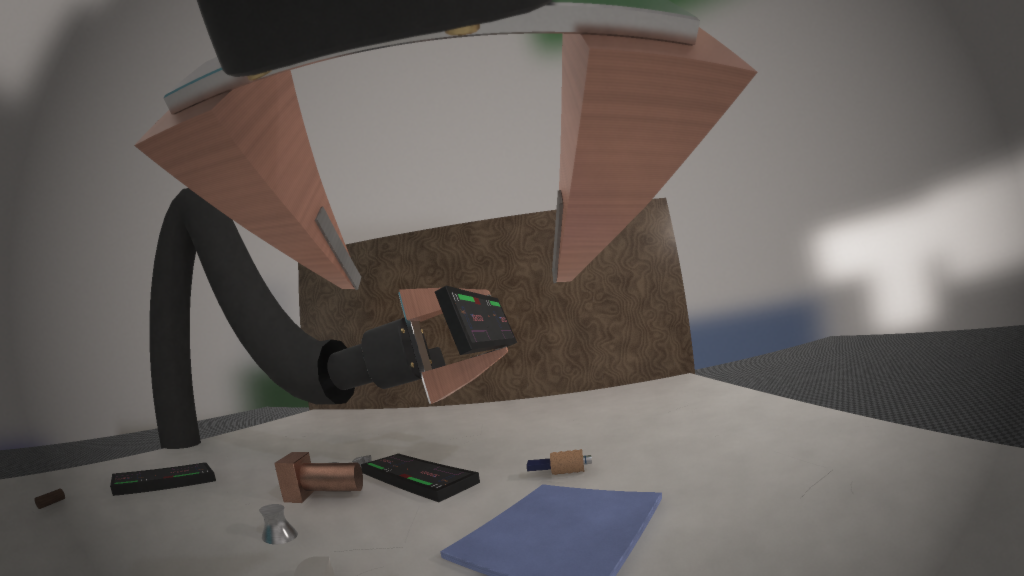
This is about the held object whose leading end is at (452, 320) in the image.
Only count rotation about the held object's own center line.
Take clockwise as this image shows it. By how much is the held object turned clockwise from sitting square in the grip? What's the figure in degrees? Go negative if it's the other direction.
-7
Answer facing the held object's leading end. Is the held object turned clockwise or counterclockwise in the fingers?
counterclockwise
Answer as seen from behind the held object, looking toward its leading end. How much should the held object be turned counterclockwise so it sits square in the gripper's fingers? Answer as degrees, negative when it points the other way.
7
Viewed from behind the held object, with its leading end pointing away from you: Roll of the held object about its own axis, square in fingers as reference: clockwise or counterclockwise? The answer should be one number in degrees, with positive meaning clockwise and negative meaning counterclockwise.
7
